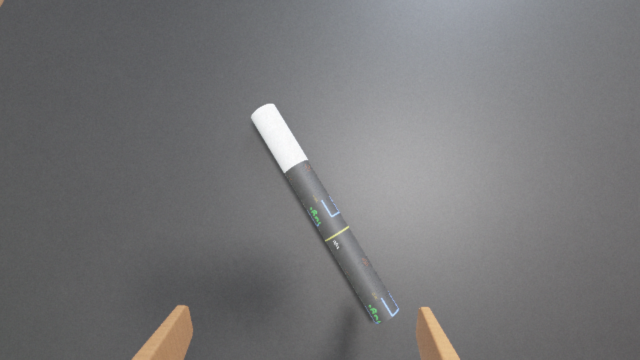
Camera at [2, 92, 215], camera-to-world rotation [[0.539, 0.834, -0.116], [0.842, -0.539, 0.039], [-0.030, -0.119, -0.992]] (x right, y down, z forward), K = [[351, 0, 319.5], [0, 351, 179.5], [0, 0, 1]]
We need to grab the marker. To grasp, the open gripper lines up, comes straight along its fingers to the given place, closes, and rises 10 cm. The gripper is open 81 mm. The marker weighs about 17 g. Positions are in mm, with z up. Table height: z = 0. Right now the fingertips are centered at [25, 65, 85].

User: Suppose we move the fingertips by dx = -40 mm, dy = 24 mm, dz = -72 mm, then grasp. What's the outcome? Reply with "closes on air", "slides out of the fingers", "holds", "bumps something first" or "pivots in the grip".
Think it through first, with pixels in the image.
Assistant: Open fingertips: [241, 201] and [381, 200]
Their height above the table: 13 mm
Way in: clear.
The fingers overlap it by 8 mm from their tips.
They meet a corner or a slope.
That's too steep for friction to hold.
Answer: slides out of the fingers
